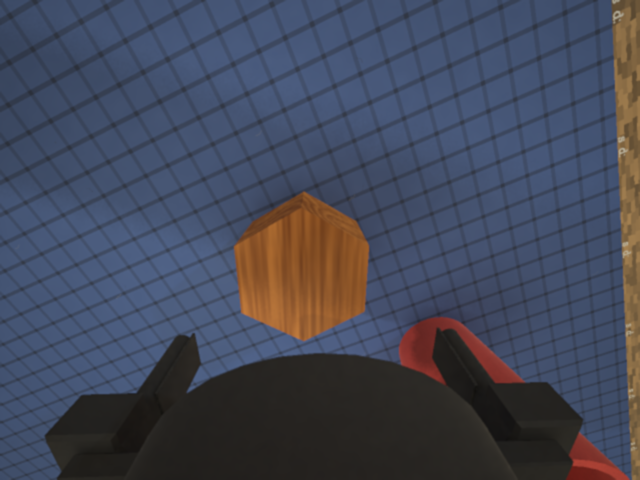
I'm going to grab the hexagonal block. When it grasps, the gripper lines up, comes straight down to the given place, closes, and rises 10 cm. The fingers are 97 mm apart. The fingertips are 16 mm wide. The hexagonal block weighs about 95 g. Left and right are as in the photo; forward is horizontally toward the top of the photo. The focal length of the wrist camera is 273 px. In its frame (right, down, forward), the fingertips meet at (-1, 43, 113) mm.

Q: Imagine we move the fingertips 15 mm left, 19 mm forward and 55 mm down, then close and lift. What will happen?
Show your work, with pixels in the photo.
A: Open fingertips: (204, 253) and (373, 250)
Their height above the table: 20 mm
Way in: clear.
The fingers overlap it by 22 mm from their tips.
Width at the pads: 65 mm
Once gripped, the pads press on it head-on.
Weight: about 95 g
Center of mass: (303, 262), 7 mm horizontally from the middle of where it's gripped
The pads can hold that.
Answer: It's held firmly, and lifts cleanly.

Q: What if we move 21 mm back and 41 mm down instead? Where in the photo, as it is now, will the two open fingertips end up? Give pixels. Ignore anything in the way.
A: (231, 327) and (399, 323)

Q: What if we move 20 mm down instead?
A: (215, 318) and (416, 313)

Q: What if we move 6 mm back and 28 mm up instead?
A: (166, 425) and (467, 416)

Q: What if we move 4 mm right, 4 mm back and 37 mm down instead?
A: (234, 305) and (412, 301)

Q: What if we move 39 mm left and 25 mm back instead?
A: (116, 395) and (338, 389)

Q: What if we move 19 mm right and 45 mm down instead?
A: (263, 291) and (433, 287)

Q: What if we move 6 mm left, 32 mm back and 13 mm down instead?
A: (206, 382) and (401, 377)

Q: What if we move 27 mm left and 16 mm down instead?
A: (153, 324) and (362, 320)
